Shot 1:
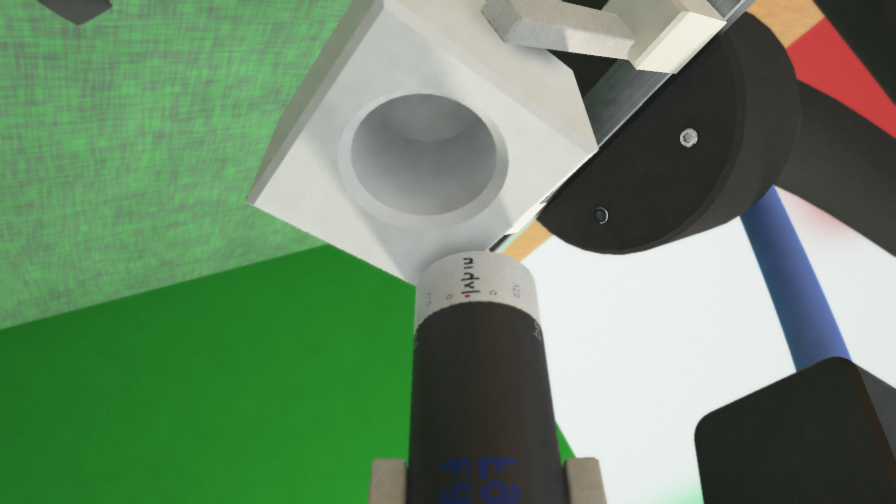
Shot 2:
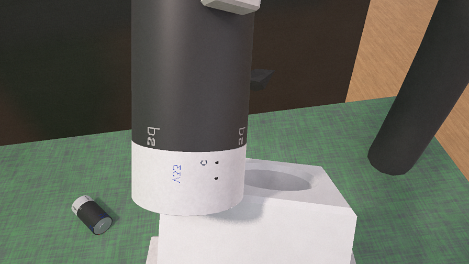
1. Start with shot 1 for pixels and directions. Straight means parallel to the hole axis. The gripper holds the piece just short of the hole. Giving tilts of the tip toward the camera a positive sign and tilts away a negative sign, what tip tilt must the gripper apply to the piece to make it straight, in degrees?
-2°
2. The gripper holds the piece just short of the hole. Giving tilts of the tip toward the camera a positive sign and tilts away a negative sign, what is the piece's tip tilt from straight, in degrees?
+2°
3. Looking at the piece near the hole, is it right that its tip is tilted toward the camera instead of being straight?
Yes
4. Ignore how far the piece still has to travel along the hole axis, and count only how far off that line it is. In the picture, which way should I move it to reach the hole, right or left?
left
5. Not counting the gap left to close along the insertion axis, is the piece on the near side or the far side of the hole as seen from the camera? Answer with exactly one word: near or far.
far
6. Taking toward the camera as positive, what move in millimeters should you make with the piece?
32.4 mm
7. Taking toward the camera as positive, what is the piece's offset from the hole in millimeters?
-32.4 mm
